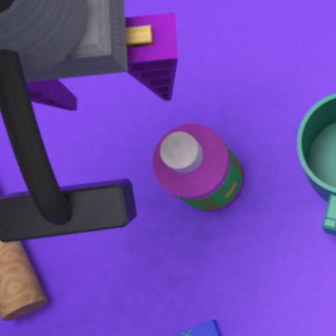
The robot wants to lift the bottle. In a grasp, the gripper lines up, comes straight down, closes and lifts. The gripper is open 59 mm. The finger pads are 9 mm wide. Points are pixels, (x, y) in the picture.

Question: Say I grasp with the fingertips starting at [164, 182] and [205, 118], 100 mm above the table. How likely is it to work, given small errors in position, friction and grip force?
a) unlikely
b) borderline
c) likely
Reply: c
